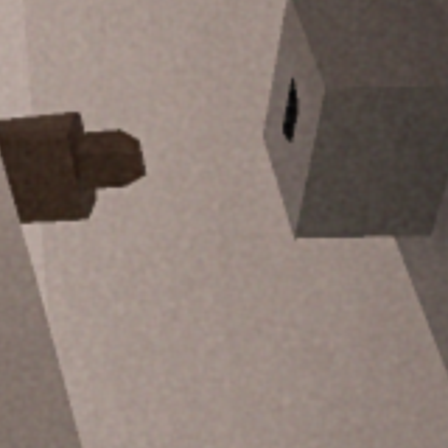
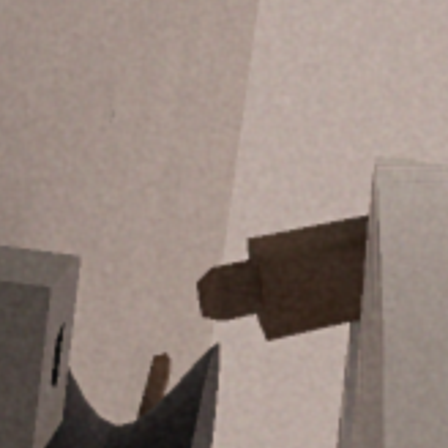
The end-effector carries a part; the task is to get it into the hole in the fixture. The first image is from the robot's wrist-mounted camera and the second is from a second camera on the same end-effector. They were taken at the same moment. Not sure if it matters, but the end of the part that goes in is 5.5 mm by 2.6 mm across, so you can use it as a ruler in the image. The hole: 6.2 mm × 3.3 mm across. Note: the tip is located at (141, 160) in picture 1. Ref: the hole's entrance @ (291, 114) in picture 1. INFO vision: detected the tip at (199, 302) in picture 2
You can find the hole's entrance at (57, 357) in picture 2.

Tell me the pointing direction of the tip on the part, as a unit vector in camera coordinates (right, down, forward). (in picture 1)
[0.93, -0.10, -0.35]

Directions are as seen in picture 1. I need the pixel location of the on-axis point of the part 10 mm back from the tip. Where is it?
(34, 169)

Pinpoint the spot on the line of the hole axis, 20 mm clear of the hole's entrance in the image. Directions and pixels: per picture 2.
(275, 384)

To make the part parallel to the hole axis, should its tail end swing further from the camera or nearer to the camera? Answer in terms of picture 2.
nearer

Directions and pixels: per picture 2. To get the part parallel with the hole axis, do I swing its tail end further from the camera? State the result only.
no

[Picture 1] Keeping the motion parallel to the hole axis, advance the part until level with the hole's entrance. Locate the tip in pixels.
(276, 158)

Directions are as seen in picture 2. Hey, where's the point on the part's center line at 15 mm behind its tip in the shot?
(355, 268)

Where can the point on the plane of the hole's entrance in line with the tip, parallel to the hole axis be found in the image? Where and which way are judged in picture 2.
(68, 285)

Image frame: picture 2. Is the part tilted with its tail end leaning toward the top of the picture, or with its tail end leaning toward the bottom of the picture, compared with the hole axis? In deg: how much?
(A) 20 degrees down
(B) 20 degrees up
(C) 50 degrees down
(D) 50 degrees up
B

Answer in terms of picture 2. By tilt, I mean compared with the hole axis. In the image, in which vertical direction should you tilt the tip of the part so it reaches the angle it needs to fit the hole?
Up

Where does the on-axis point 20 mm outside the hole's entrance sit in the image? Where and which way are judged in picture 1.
(57, 118)

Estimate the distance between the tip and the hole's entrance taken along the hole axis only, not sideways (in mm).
12.1 mm

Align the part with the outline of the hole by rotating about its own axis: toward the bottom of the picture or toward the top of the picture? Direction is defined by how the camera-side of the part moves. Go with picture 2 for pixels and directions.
up

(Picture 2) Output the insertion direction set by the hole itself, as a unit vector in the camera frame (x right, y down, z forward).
[-0.99, -0.14, -0.08]

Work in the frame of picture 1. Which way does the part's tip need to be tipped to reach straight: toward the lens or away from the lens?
Away from the lens, by 21°.

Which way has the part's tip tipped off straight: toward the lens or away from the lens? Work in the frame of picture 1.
Toward the lens, by 21°.

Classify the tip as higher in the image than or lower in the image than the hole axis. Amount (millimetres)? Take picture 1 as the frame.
lower, 3.8 mm

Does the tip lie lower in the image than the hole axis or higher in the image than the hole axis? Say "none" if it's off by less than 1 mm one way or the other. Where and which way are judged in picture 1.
lower
